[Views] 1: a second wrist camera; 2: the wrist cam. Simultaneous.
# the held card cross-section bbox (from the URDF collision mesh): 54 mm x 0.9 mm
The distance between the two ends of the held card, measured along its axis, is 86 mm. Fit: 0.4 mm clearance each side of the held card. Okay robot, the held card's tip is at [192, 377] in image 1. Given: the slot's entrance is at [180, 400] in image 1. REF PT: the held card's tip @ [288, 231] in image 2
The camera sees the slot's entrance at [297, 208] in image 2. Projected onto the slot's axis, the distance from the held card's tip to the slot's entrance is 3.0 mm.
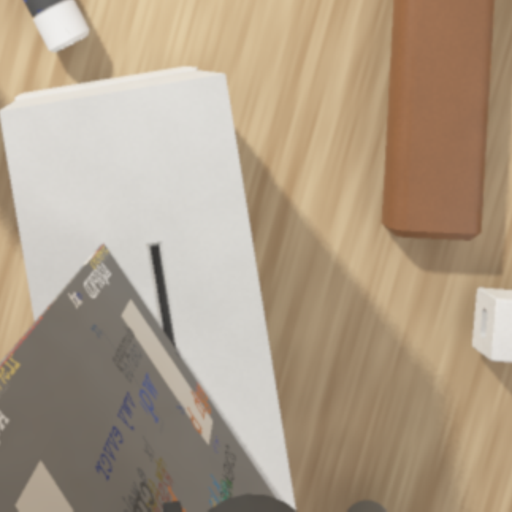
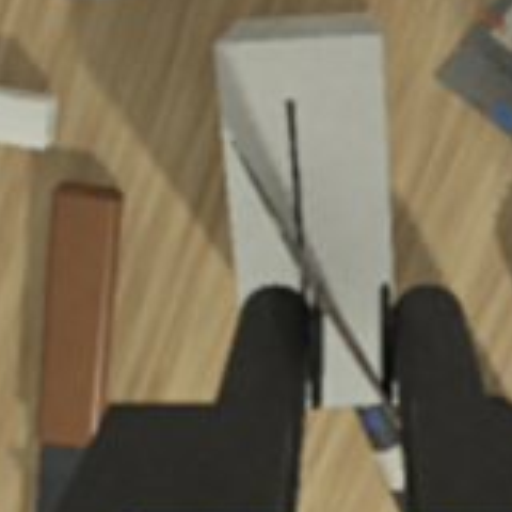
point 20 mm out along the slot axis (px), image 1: [194, 452]

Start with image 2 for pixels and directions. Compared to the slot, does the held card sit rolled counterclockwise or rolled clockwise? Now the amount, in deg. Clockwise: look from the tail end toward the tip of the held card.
counterclockwise, 26°

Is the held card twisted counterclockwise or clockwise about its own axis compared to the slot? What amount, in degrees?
counterclockwise, 26°
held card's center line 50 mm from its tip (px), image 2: [332, 309]

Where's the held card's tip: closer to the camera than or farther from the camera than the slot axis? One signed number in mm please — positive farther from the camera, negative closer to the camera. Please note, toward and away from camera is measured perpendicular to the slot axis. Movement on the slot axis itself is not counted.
5
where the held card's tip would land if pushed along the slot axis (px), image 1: [189, 370]
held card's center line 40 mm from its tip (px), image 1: [162, 497]
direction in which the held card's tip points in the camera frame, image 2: [-0.24, -0.26, 0.94]
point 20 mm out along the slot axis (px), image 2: [294, 233]

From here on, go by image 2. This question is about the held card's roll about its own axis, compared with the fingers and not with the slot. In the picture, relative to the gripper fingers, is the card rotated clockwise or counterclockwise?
It's rotated counterclockwise.

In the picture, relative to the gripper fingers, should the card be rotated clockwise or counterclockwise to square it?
It should be rotated clockwise.

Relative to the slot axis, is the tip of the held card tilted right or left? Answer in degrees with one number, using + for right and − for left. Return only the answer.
-12

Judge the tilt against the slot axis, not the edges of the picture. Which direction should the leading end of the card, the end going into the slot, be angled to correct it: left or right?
right
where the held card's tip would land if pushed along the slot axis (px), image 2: [288, 228]
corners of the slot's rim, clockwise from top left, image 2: [285, 101], [293, 101], [308, 308], [301, 309]

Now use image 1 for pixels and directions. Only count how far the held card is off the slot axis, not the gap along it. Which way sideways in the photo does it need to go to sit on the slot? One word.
left

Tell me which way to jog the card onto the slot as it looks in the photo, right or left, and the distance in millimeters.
Left, 3 millimeters
